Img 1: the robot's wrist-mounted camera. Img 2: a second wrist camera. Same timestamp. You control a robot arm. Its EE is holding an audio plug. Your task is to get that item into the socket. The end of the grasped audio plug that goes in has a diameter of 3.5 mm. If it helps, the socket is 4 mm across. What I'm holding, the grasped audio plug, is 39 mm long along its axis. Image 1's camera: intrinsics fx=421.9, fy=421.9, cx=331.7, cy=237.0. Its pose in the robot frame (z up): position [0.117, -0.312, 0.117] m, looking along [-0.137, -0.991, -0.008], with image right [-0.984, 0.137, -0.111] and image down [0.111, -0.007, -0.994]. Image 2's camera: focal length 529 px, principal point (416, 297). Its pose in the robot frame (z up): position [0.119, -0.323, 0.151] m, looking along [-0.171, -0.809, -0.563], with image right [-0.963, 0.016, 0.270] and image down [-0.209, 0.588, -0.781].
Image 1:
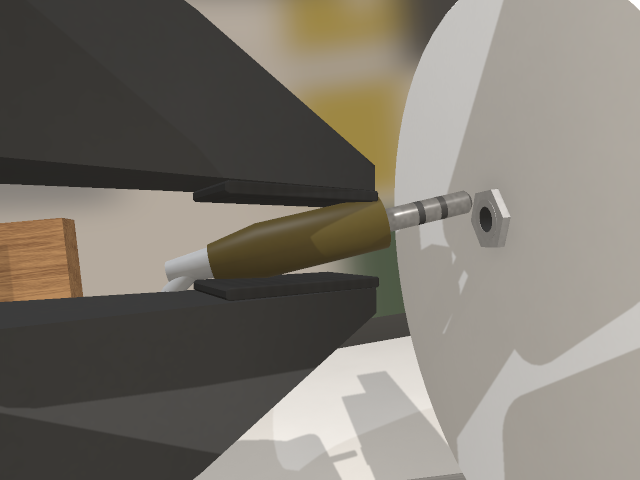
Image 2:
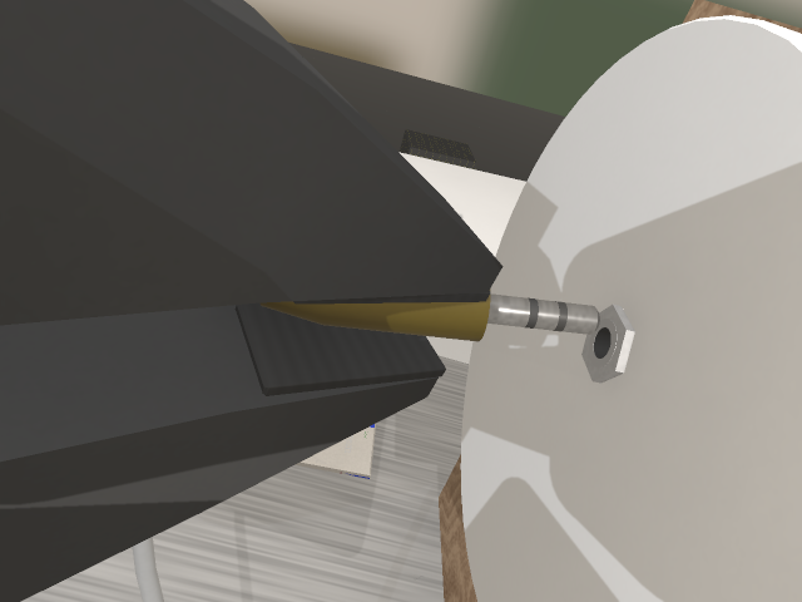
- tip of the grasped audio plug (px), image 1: (468, 201)
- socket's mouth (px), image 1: (485, 219)
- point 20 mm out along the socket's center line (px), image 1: (358, 233)
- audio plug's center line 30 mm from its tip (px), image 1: (275, 247)
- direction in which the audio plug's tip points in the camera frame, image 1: [0.96, -0.23, 0.13]
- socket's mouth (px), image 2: (602, 343)
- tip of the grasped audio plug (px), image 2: (595, 320)
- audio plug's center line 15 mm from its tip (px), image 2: (473, 306)
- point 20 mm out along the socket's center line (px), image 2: (449, 310)
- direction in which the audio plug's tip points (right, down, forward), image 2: [0.99, 0.11, 0.10]
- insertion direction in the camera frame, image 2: [0.96, 0.21, 0.17]
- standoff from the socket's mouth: 3 mm
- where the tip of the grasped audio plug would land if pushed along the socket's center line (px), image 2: (614, 324)
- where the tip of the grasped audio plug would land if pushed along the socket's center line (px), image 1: (483, 199)
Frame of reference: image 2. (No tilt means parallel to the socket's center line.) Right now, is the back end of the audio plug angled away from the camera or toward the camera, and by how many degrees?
Away from the camera, 4 degrees
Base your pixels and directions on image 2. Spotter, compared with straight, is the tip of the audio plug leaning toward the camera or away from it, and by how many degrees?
Toward the camera, 4°
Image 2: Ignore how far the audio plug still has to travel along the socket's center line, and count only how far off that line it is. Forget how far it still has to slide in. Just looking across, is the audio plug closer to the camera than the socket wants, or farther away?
closer
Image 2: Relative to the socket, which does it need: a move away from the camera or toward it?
away
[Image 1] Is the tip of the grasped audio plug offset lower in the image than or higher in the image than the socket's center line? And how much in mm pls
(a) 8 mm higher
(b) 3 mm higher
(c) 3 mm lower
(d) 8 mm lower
b
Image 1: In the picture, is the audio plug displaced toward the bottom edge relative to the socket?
No
